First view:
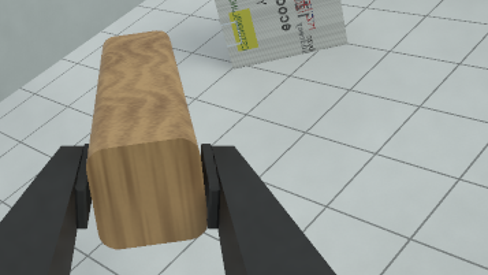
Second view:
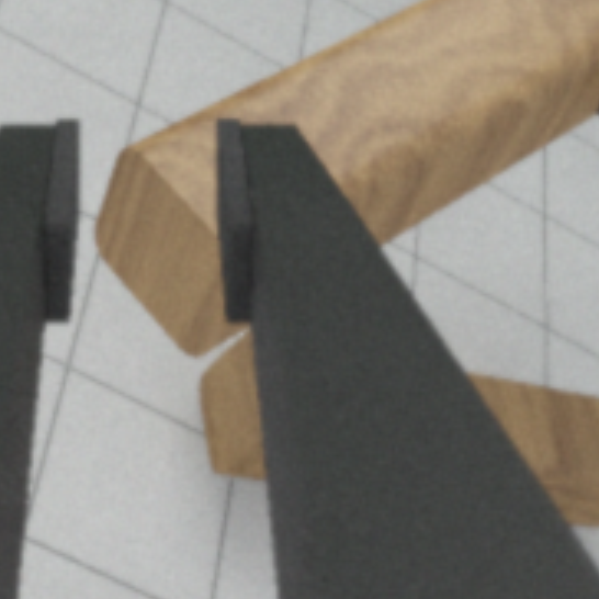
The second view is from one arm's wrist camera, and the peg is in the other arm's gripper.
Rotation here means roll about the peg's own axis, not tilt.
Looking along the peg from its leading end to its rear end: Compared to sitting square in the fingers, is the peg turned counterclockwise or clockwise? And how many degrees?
Clockwise, 8 degrees
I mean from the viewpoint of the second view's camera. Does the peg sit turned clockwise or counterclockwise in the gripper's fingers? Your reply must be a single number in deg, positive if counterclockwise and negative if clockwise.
-8
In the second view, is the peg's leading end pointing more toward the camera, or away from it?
Toward
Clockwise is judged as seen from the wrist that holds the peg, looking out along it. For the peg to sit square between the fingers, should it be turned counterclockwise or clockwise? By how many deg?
Clockwise, 8 degrees
